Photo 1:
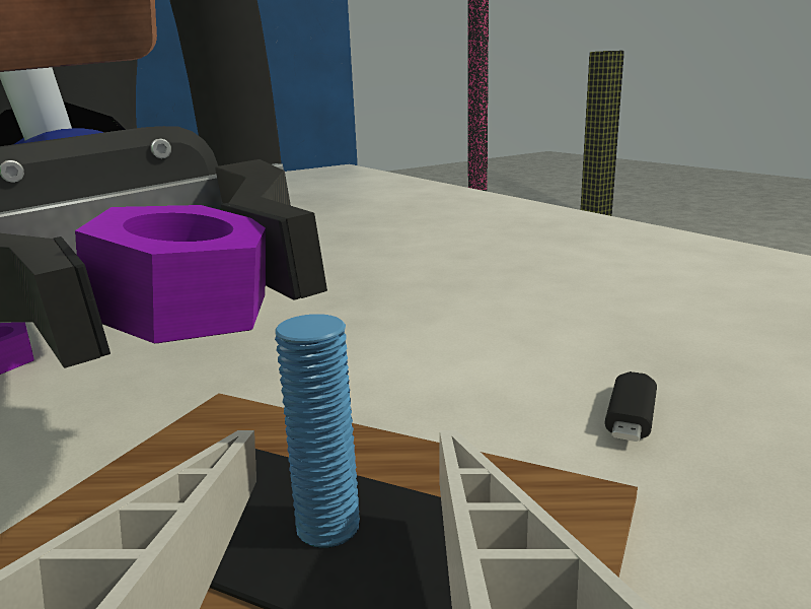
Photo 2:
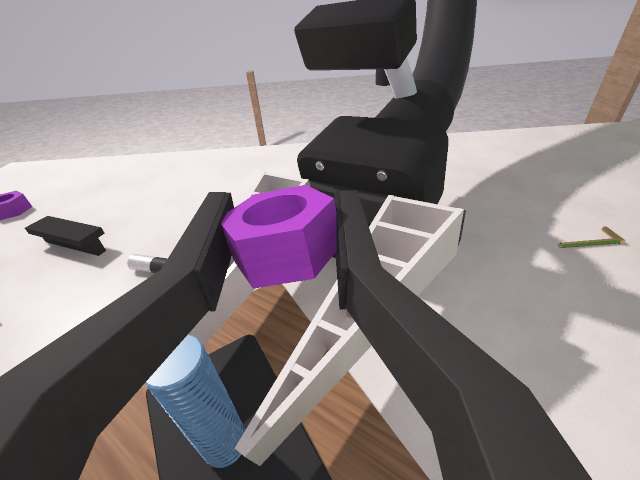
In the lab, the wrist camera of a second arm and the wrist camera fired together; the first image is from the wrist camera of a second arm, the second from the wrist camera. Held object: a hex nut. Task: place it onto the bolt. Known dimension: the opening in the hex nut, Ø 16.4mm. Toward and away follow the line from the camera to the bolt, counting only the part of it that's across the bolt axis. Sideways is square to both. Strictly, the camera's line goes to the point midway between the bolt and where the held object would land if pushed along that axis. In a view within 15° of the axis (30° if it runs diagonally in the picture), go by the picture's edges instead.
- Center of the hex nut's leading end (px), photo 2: x=287, y=254
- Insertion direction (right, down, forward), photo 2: [0.07, 0.80, 0.60]
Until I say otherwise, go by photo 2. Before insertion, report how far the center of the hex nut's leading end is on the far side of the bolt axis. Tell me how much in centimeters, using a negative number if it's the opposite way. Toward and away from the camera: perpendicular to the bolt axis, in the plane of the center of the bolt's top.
+0.33
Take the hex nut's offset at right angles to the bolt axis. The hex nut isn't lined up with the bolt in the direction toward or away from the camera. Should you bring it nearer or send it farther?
Nearer
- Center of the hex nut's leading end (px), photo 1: x=180, y=306
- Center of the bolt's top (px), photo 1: x=309, y=325
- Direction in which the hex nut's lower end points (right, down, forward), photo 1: [-0.12, 0.93, 0.36]
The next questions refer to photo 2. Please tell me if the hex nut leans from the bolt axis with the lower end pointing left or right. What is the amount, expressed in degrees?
Right, 3.3°
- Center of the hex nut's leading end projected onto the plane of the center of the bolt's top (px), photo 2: x=295, y=297
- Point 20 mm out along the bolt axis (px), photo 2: x=139, y=306
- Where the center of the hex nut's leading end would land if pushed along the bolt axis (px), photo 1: x=195, y=397
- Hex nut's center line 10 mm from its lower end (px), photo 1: x=179, y=248
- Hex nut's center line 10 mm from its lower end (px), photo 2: x=278, y=221
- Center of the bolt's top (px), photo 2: x=172, y=358
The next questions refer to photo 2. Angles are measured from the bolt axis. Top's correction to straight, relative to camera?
8.4° toward the camera.
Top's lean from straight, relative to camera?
8.4° away from the camera.
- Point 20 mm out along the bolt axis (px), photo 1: x=301, y=237
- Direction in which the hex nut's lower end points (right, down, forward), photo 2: [0.19, 0.84, 0.51]
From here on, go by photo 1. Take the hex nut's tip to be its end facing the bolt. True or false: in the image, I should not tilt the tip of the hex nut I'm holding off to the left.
True
